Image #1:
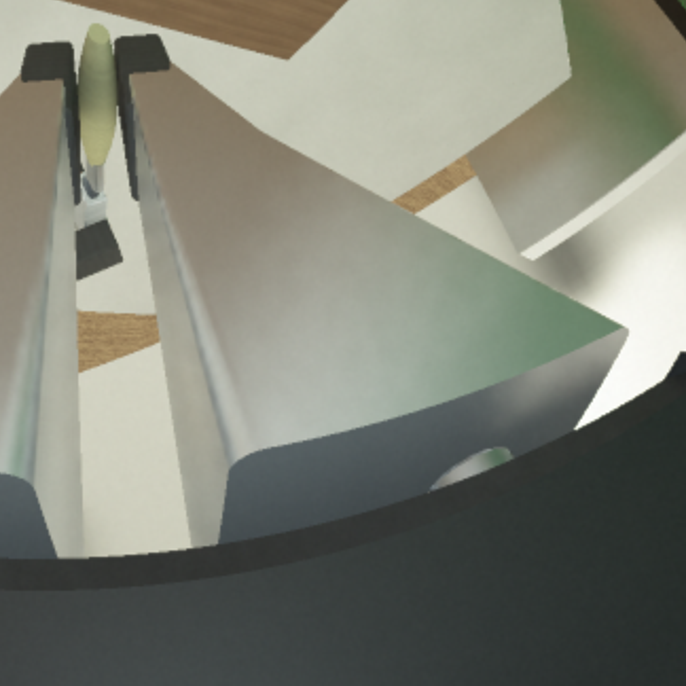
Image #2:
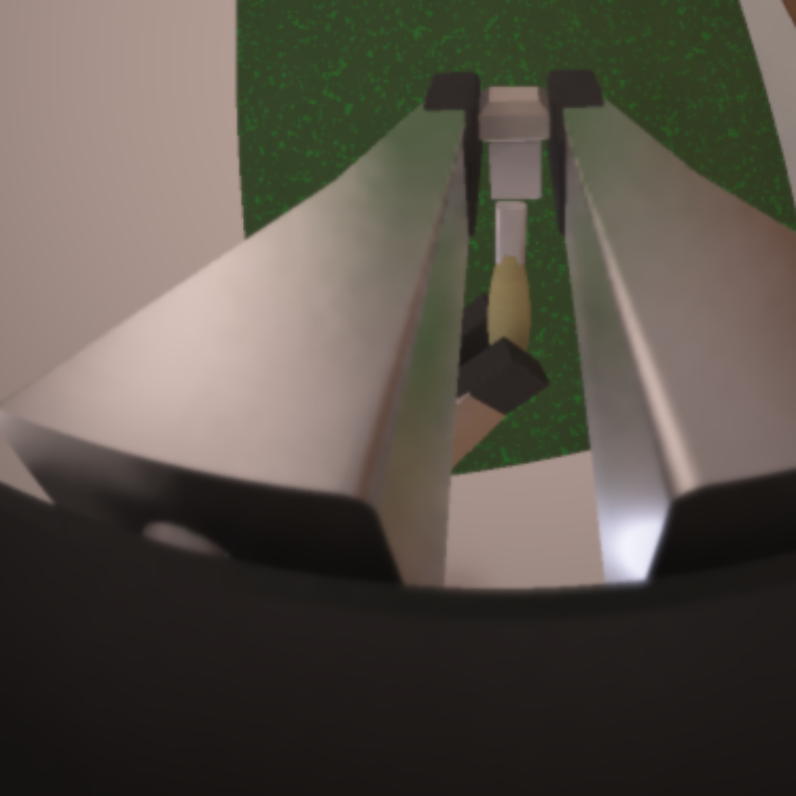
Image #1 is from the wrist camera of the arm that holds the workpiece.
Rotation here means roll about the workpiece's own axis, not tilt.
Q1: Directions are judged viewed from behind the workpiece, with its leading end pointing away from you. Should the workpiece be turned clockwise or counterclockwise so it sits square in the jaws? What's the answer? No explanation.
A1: Clockwise
